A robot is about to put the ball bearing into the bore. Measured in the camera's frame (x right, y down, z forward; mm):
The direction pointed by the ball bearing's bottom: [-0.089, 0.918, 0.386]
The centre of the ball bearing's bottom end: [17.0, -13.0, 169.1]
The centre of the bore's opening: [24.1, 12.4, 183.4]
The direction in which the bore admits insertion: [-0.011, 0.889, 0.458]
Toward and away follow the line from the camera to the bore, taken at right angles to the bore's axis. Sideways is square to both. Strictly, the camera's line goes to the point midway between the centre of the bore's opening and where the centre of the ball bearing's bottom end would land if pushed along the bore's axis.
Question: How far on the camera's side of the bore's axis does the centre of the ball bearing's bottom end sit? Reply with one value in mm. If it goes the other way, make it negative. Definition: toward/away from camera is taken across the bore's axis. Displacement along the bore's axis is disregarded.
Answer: 2.1
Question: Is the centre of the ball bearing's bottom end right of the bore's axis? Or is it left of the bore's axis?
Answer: left
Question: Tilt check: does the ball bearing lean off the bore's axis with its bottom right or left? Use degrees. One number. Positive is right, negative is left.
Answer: -4
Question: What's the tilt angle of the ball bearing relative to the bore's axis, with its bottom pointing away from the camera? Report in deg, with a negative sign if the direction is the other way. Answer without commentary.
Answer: -5
